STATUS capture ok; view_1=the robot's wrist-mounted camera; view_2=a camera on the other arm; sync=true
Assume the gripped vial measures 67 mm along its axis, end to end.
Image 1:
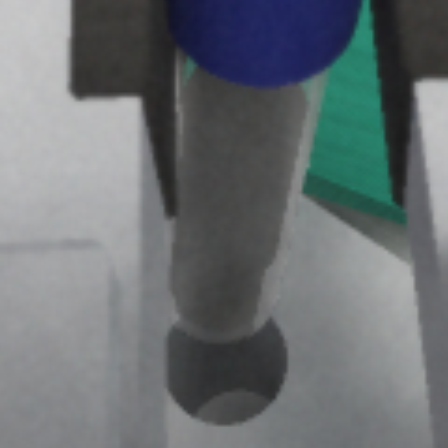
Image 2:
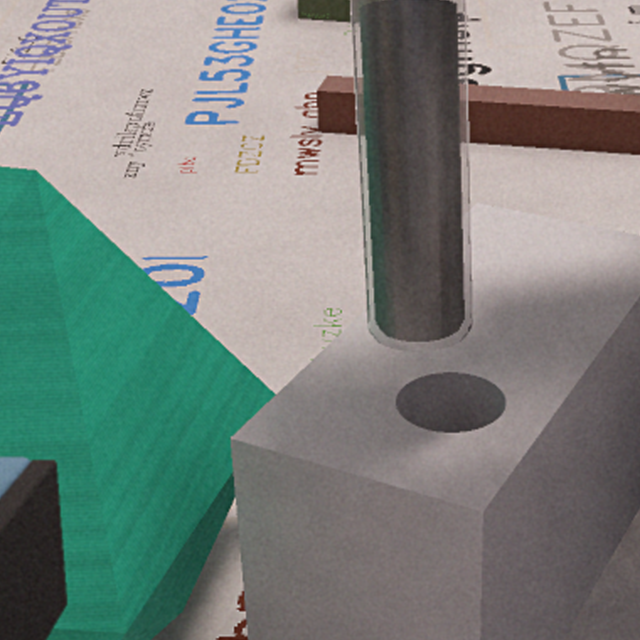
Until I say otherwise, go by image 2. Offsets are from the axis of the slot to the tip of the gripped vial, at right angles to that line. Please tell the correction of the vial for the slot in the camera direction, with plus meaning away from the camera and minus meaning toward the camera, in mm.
+0.8 mm
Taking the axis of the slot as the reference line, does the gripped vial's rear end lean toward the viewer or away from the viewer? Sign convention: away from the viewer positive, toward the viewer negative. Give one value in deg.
6.7
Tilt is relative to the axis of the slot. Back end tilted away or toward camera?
away
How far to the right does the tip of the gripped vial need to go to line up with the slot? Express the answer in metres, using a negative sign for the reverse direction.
0.0035
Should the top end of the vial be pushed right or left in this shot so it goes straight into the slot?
Right.
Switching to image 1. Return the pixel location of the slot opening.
x=224, y=359
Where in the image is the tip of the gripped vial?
x=217, y=286
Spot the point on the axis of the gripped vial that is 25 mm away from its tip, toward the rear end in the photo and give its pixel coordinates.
x=234, y=172
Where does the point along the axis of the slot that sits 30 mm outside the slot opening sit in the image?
x=204, y=238
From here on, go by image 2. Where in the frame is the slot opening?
x=450, y=401
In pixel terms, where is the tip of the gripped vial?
x=420, y=332
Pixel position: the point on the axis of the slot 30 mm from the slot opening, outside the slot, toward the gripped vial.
x=452, y=168
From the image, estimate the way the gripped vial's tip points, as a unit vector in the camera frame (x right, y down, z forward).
[0.04, 0.91, 0.40]
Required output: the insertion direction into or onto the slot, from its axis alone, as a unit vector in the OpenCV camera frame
[0.01, 0.86, 0.51]
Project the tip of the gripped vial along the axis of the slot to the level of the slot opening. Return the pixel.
x=420, y=405
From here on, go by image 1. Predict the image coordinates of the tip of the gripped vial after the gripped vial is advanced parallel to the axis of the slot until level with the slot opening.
x=223, y=324
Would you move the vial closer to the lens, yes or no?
Yes
